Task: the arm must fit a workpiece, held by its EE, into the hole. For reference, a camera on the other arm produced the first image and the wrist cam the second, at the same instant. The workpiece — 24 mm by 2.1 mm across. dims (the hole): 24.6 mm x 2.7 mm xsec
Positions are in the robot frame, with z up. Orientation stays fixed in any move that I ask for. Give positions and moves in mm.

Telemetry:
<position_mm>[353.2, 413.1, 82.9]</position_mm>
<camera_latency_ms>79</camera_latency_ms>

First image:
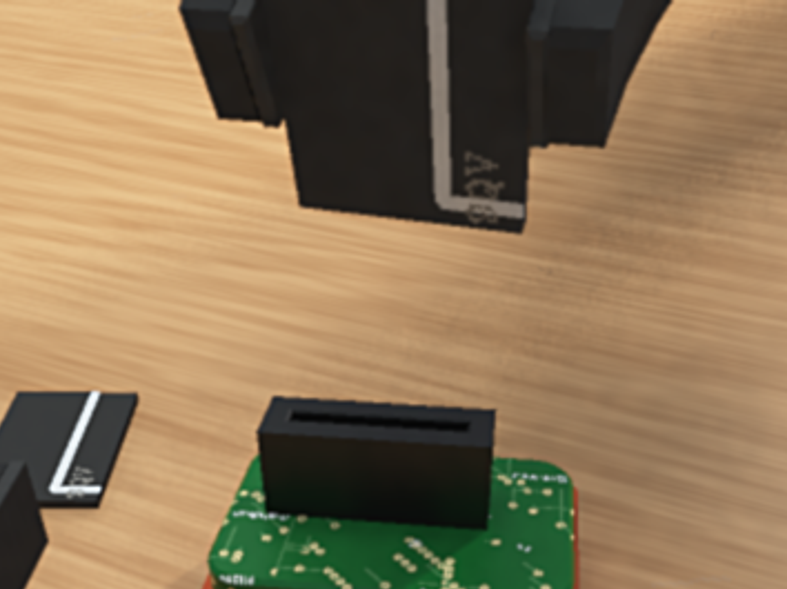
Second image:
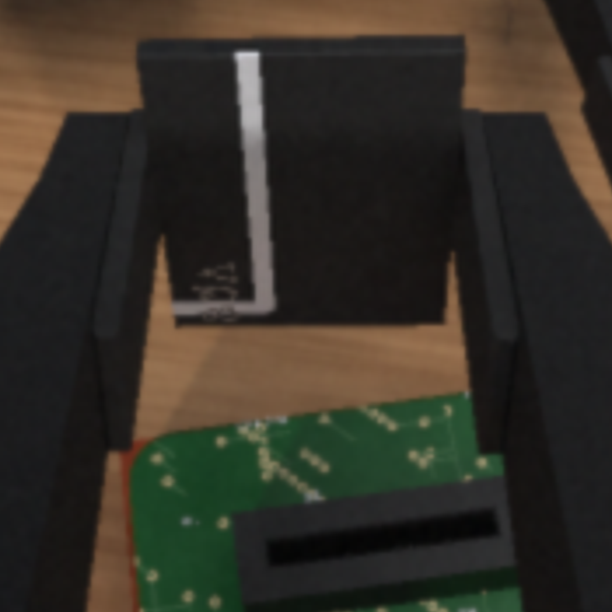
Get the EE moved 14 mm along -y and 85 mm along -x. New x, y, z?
[268.2, 399.1, 82.9]

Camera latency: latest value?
79 ms
